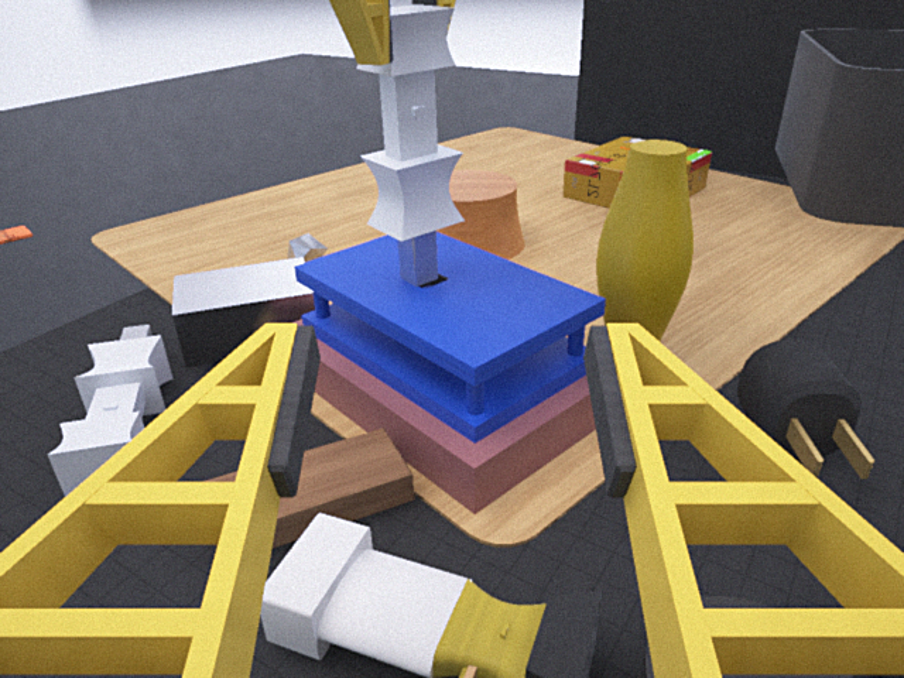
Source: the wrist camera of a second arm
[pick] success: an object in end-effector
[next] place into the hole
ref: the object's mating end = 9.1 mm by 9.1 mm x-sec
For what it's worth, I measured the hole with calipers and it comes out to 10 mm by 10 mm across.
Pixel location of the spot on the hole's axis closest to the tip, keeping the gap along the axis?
(426, 276)
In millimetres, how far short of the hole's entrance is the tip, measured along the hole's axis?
1 mm
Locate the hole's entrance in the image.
(426, 278)
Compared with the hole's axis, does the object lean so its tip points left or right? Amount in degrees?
0°
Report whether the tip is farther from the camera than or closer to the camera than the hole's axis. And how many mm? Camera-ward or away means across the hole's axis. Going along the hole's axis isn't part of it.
1 mm closer
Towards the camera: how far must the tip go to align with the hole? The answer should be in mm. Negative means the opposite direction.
-1
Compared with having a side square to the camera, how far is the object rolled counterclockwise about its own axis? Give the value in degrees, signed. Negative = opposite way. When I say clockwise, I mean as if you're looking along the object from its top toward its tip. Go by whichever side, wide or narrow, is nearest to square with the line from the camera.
35
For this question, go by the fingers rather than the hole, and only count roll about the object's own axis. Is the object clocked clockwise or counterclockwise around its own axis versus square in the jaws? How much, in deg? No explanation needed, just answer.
26° clockwise
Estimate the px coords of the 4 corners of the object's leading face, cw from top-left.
(400, 277), (422, 269), (438, 278), (416, 286)
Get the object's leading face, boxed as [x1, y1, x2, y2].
[400, 269, 438, 286]
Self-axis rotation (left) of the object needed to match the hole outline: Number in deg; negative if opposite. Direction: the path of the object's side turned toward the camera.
-4
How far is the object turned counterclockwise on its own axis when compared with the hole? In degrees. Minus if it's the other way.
-4
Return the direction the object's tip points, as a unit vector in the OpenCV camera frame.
[0.03, 0.85, 0.52]
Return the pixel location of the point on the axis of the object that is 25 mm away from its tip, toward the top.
(414, 202)
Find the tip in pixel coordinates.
(419, 278)
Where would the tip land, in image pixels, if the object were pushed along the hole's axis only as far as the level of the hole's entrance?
(419, 280)
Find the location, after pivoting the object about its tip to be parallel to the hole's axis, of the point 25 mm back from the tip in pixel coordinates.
(415, 202)
